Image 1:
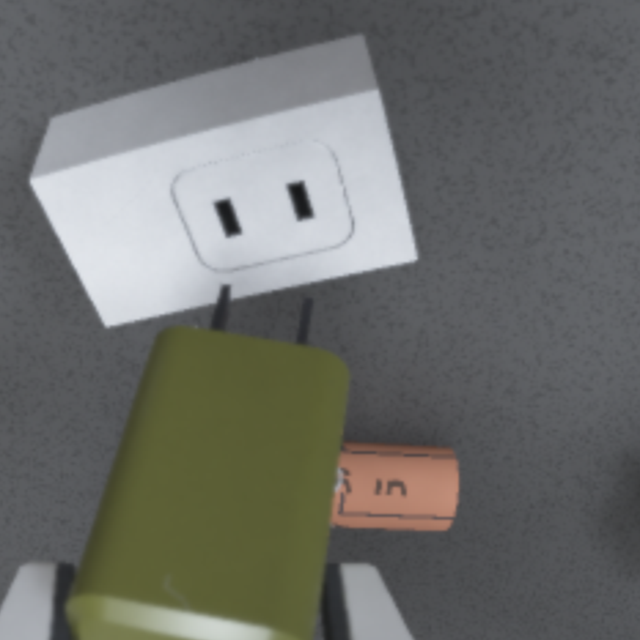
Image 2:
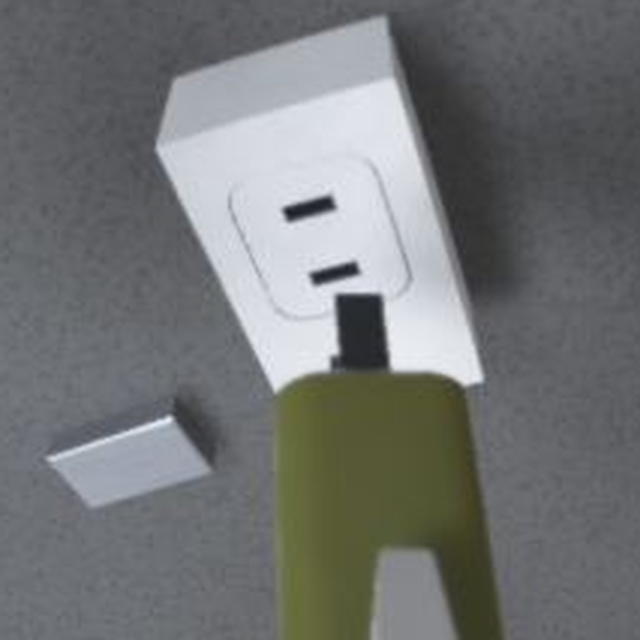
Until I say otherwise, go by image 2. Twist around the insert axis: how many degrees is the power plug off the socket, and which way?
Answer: 20°, clockwise

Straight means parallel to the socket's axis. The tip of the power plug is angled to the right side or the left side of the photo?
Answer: It is angled to the left side.

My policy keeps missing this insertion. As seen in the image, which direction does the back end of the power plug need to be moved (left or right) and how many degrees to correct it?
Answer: Left, 3 degrees

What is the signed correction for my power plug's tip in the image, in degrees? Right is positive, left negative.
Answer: 3°

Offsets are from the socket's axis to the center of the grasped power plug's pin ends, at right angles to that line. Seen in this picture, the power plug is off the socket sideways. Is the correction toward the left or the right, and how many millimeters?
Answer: Toward the left, 4.3 mm

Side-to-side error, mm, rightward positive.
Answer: 4.3 mm

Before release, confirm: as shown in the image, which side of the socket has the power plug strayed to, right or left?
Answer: Right

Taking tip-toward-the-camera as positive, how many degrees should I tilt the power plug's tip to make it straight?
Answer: -9 degrees
